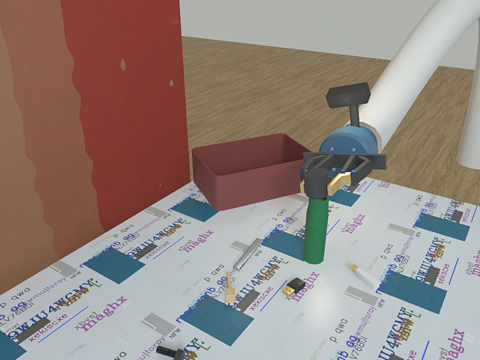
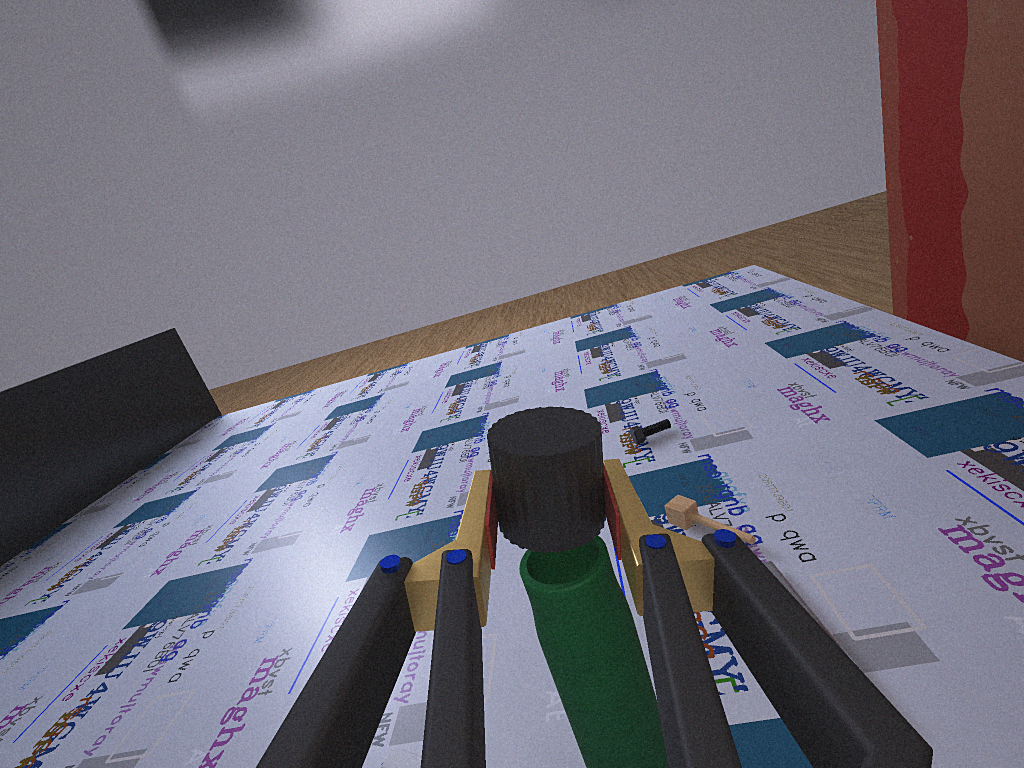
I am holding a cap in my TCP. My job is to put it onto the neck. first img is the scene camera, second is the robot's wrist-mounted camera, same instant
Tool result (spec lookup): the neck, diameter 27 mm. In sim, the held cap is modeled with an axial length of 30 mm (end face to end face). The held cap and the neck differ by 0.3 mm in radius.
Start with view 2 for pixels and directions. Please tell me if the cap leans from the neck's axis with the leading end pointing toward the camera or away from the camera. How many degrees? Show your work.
Leading end at x=551, y=518
20 mm back along its center line: x=546, y=459
If it were straight, that would be at x=533, y=462
The difference has a component of 0.8 px toward the camera
At about 1.62 px/mm, that's 0.8 / 1.62 = 0.5 mm
Its back end leans asin(0.5 / 20) = 1° that way, so its leading end points away from the camera
=> 1° away
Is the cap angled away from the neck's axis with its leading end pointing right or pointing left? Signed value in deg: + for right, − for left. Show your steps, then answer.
Leading end at x=551, y=518
20 mm back along its center line: x=546, y=459
If it were straight, that would be at x=533, y=462
The difference has a component of 13.2 px right
At about 3.44 px/mm, that's 13.2 / 3.44 = 3.8 mm
Its back end leans asin(3.8 / 20) = 11° that way, so its leading end points left
=> -11
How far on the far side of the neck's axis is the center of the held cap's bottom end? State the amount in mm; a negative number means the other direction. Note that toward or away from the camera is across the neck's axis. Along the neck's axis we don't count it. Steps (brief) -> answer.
View 2: leading end at x=551, y=518, neck at x=562, y=557
View 1: leading end at x=317, y=193, neck at x=319, y=197
Let g be the gap along the axis, d the offset away from view 2's camera, and s the offset to the right in view 2
s ≈ 0.7 mm
In view 2 it looks 11.6 mm out along the axis: 0.79 g + 0.62 d = 11.6
In view 1 it looks 5.0 mm out along the axis: 0.87 g - 0.48 d + 0.1 s = 5.0
Solving: g = 9.4 mm, d = 6.7 mm
=> 6.7
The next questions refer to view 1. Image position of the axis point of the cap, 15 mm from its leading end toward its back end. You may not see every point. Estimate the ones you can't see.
x=316, y=183
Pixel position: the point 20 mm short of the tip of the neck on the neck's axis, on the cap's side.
x=320, y=184
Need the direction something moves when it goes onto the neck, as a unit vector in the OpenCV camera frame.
[0.00, 0.89, 0.46]
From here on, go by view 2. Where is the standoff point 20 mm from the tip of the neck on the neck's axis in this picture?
x=543, y=501
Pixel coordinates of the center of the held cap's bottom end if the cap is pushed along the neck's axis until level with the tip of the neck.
x=559, y=542
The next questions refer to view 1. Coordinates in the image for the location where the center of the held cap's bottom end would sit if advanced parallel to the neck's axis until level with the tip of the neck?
x=317, y=199
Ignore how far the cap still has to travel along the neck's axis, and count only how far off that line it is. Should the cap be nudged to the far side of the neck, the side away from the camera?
Yes
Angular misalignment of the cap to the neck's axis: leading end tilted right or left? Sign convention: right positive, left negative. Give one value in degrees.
11
